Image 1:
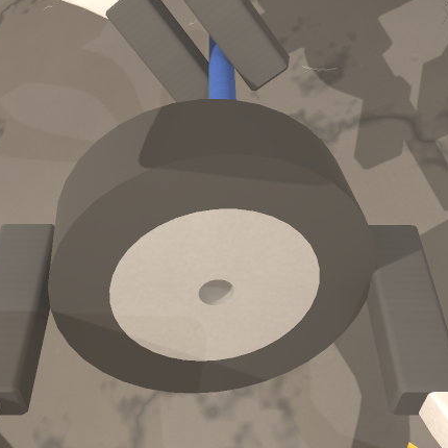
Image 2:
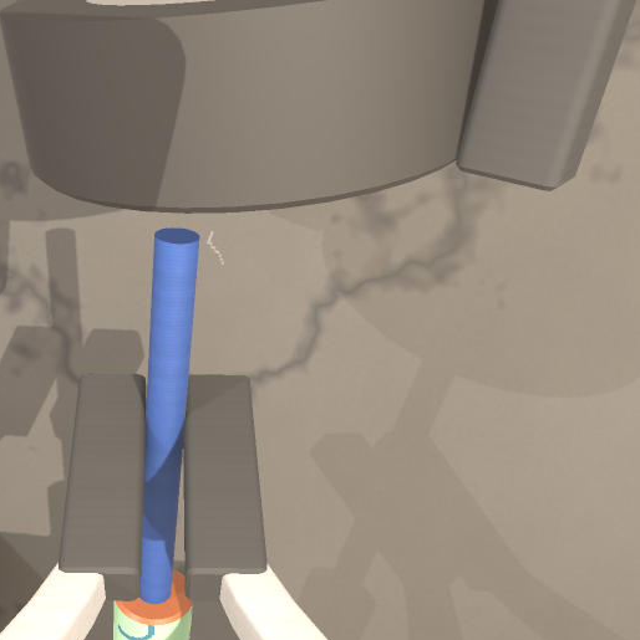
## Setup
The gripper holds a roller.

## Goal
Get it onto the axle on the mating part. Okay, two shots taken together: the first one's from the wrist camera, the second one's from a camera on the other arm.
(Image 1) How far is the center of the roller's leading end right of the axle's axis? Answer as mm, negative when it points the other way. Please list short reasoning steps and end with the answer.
Leading end at (204, 226), axle at (224, 151)
Gap along the axis ≈ 10.6 mm
Pushed straight on, it lands at (204, 185)
Its miss has a component of 19.8 px left
Scale that way ≈ 5.63 px/mm
Offset = 19.8 / 5.63 = 3.5 mm
=> -3.5

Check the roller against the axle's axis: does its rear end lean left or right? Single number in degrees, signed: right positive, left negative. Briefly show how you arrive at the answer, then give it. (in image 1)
Leading end at (204, 226)
10 mm back along its center line: (211, 266)
If it were straight, that would be at (204, 272)
The difference has a component of 7.5 px right
At about 6.31 px/mm, that's 7.5 / 6.31 = 1.2 mm
Its rear end leans asin(1.2 / 10) = 7° that way, so its leading end points left
=> 7

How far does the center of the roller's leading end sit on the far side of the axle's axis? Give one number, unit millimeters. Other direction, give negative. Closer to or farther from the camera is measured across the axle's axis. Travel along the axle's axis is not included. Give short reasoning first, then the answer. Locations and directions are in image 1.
Image 1: leading end at (204, 226), axle at (224, 151)
Image 2: leading end at (249, 137), axle at (177, 235)
Let g be the gap along the axis, d the offset away from image 1's camera, and s the offset to the right in image 1
s ≈ -3.5 mm
In image 1 it looks 12.6 mm out along the axis: 0.63 g + 0.78 d + 0.02 s = 12.6
In image 2 it looks 11.4 mm out along the axis: 0.94 g + 0.28 d + 0.21 s = 11.4
Solving: g = 10.6 mm, d = 7.7 mm
=> 7.7

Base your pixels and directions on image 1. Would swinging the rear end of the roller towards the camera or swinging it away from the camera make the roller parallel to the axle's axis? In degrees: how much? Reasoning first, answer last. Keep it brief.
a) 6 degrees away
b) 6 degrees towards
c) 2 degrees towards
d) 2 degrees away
Leading end at (204, 226)
10 mm back along its center line: (211, 266)
If it were straight, that would be at (204, 272)
The difference has a component of 4.6 px towards the camera
At about 4.09 px/mm, that's 4.6 / 4.09 = 1.1 mm
Its rear end leans asin(1.1 / 10) = 6° that way, so its leading end points away from the camera
=> a
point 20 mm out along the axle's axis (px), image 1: (226, 235)
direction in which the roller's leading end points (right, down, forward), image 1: [-0.13, -0.62, 0.77]
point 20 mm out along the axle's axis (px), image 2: (189, 47)
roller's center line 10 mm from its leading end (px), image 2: (244, 41)
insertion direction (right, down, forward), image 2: [-0.06, 0.86, 0.51]
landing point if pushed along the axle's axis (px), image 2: (239, 227)
